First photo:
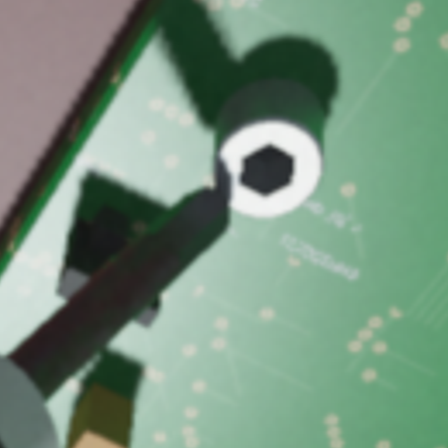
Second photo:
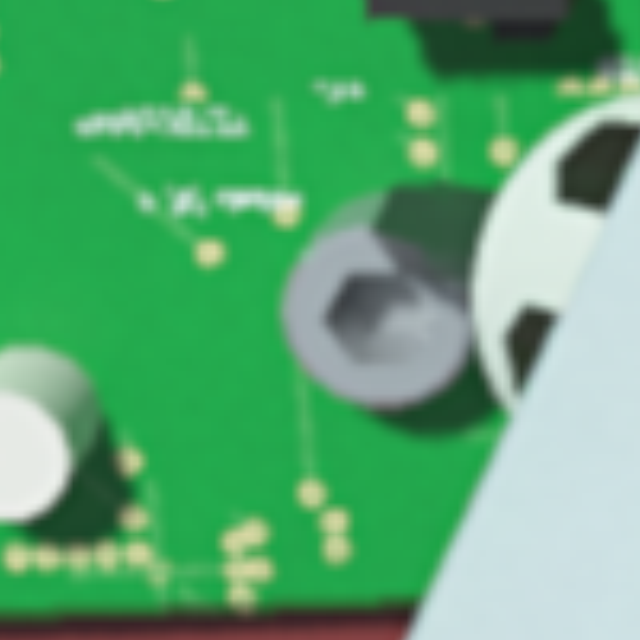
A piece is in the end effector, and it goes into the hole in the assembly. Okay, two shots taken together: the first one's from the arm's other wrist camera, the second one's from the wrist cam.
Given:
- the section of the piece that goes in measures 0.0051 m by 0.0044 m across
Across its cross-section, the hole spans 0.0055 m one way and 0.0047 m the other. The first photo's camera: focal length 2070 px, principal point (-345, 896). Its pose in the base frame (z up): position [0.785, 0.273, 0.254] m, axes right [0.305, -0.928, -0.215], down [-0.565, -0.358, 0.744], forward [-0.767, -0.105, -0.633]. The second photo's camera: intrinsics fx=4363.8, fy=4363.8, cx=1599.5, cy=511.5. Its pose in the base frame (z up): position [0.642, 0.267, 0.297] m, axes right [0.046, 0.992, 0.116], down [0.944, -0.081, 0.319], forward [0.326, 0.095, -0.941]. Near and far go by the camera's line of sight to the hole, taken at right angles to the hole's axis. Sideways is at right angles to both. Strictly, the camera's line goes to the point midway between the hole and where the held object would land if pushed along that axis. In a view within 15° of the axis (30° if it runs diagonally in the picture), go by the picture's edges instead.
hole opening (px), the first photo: (267, 170)
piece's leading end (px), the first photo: (208, 210)
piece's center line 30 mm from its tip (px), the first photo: (30, 374)
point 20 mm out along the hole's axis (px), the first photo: (260, 301)
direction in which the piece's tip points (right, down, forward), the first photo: [0.61, -0.61, 0.51]
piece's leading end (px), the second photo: (419, 226)
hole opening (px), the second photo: (378, 319)
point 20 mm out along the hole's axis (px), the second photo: (313, 442)
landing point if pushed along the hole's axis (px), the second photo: (422, 221)
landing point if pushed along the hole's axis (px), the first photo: (209, 203)
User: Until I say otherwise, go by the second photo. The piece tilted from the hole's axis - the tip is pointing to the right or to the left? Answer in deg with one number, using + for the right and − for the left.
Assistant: -15
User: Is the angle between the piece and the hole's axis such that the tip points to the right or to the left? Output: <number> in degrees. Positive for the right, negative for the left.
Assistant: -15
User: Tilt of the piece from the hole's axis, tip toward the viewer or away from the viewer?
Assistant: away
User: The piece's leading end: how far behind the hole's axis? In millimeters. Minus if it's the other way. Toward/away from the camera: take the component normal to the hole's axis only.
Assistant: -5.5
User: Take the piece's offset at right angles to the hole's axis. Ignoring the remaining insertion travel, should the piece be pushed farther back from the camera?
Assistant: Yes.
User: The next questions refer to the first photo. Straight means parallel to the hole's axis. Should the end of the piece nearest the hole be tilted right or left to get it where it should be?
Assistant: left
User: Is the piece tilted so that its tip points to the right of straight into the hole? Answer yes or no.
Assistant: yes
